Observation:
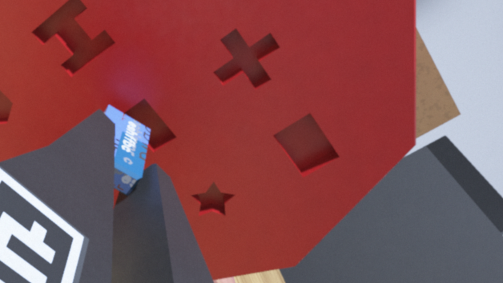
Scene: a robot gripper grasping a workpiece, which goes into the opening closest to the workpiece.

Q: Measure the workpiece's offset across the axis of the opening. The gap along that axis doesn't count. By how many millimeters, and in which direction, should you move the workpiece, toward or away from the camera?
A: 2.6 mm away from the camera
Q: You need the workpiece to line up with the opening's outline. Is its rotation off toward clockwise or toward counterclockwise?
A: It's off toward counterclockwise.
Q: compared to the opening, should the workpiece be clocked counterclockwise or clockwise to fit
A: clockwise
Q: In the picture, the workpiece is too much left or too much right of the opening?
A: Too much left
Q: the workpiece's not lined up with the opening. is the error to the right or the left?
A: to the left
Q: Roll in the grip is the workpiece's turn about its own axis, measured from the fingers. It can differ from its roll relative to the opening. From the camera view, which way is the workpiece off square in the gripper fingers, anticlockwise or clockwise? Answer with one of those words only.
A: anticlockwise
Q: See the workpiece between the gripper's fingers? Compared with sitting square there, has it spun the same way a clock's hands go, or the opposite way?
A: It has spun the opposite way to a clock's hands, by 16°.
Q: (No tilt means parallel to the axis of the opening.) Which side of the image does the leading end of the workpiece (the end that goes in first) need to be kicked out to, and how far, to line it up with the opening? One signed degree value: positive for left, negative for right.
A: 4°
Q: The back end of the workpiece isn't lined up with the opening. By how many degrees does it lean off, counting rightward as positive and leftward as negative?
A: -4°
